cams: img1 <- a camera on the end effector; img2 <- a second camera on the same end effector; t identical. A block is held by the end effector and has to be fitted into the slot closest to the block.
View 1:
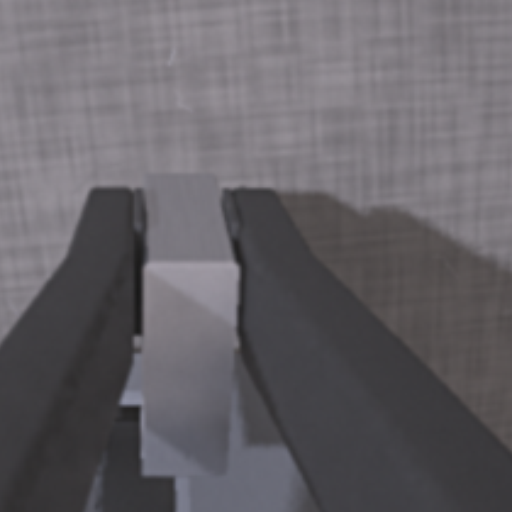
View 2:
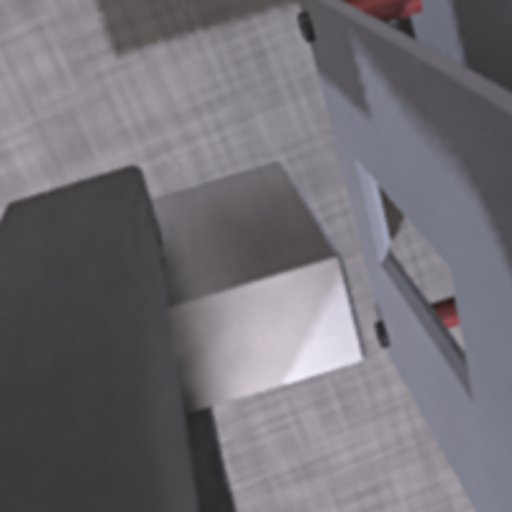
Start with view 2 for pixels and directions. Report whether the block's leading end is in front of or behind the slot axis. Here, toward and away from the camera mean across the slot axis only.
In front
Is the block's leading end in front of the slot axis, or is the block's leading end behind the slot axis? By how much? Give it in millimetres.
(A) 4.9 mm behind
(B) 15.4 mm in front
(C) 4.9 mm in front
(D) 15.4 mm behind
C
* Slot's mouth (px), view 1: (137, 455)
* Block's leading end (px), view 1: (179, 410)
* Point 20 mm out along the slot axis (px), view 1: (137, 354)
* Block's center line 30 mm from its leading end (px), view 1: (184, 240)
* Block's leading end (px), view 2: (319, 246)
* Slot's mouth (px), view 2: (408, 265)
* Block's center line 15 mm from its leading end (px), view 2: (200, 282)
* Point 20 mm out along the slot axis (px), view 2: (257, 312)
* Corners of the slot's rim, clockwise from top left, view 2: (361, 174), (446, 277), (465, 379), (380, 256)
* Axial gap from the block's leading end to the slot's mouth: 10.6 mm
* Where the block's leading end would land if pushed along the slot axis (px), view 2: (402, 221)
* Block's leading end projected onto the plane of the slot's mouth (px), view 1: (178, 462)
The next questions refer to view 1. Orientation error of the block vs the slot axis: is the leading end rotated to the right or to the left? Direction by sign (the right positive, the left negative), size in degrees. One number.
0
